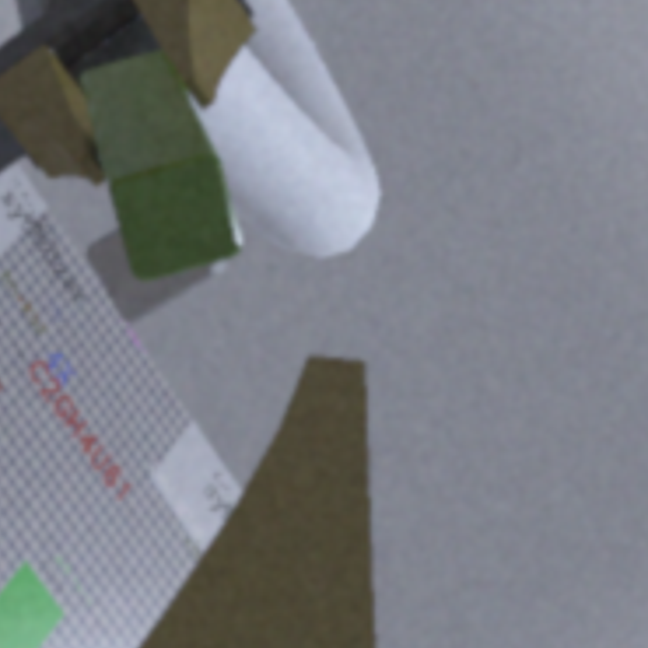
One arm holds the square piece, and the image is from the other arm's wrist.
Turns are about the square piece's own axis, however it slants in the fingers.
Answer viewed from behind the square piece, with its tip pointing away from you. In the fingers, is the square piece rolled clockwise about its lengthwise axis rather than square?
No
